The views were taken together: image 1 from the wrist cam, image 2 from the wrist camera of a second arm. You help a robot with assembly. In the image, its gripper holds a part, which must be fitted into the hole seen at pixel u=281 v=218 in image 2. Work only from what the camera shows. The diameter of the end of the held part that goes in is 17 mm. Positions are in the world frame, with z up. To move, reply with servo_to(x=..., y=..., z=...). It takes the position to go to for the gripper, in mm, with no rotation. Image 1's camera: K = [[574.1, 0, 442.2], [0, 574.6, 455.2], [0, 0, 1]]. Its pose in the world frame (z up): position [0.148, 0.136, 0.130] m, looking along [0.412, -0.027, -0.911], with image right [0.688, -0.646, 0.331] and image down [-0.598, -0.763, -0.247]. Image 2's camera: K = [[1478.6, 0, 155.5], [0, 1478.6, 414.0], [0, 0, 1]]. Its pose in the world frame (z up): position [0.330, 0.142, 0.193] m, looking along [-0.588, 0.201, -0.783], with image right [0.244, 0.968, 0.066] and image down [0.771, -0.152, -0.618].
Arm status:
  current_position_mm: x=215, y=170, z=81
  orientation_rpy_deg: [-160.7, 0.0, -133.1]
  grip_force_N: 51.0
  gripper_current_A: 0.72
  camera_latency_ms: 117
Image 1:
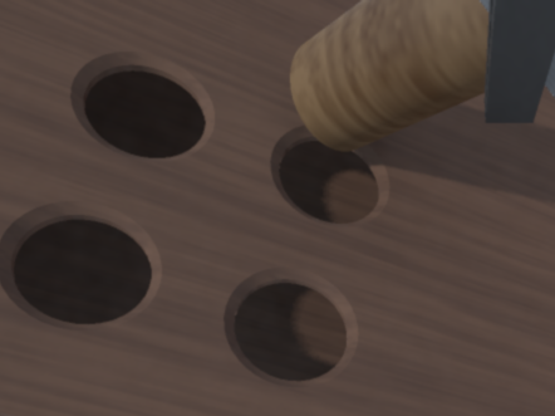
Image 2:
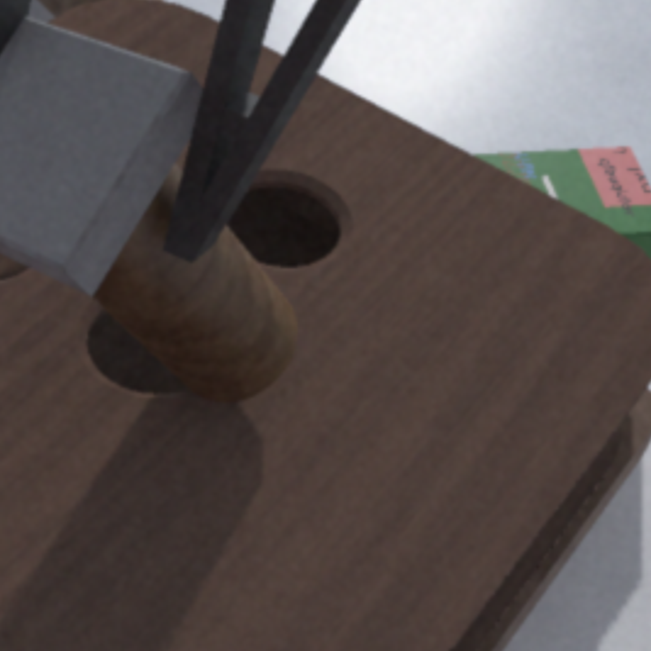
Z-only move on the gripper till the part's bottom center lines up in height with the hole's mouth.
servo_to(x=215, y=170, z=77)

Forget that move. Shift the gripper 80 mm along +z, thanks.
servo_to(x=215, y=170, z=161)
